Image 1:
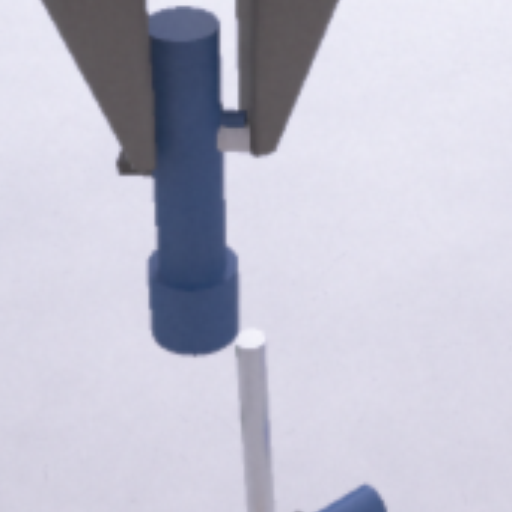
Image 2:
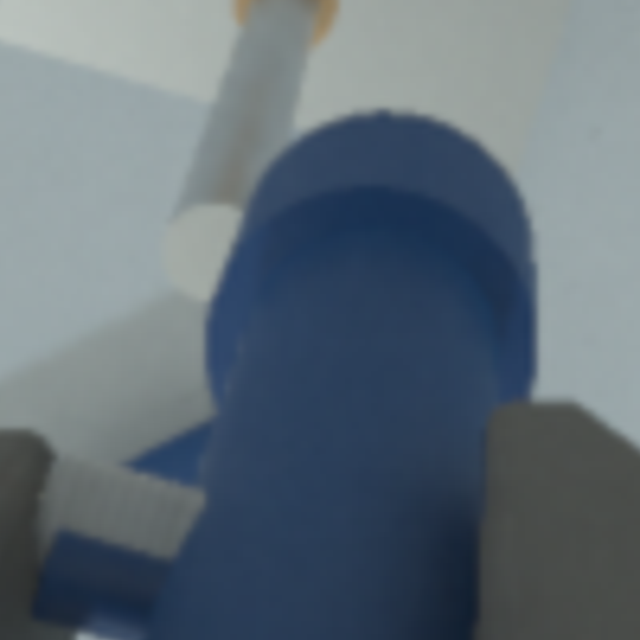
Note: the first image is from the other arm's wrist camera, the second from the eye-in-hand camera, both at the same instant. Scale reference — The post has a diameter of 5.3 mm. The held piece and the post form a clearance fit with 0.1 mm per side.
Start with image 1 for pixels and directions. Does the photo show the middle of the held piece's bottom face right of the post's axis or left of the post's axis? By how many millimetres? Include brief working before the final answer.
Leading end at [195, 329], post at [250, 338]
Gap along the axis ≈ 4.8 mm
Pushed straight on, it lands at [197, 351]
Its miss has a component of 53.3 px left
Scale that way ≈ 5.84 px/mm
Offset = 53.3 / 5.84 = 9.1 mm
Answer: left, 9.1 mm

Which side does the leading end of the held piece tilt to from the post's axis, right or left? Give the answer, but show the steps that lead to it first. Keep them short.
Leading end at [195, 329]
50 mm back along its center line: [183, 68]
If it were straight, that would be at [172, 67]
The difference has a component of 10.6 px right
At about 6.66 px/mm, that's 10.6 / 6.66 = 1.6 mm
Its back end leans asin(1.6 / 50) = 2° that way, so its leading end points left
Answer: left

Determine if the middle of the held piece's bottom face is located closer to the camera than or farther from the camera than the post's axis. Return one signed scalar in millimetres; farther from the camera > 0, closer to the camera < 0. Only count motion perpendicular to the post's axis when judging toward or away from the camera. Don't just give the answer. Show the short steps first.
Image 1: leading end at [195, 329], post at [250, 338]
Image 2: leading end at [386, 253], post at [212, 252]
Let g be the gap along the axis, d the offset away from image 1's camera, and s the offset to the right in image 1
s ≈ -9.1 mm
In image 1 it looks 2.2 mm out along the axis: 0.78 g + 0.62 d + 0.01 s = 2.2
In image 2 it looks -2.3 mm out along the axis: 0.33 g + 0.92 d + 0.19 s = -2.3
Solving: g = 4.8 mm, d = -2.3 mm
Answer: -2.3
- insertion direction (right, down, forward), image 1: [0.03, 0.84, 0.55]
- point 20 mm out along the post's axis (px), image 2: [168, 400]
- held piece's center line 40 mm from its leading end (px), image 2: [324, 628]
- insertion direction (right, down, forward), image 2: [-0.01, -0.12, 0.99]
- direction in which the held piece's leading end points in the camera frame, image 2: [0.02, -0.11, 0.99]
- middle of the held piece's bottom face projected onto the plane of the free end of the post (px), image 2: [388, 223]

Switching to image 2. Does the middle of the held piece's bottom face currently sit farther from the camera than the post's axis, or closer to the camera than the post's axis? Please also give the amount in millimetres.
closer, 3.2 mm
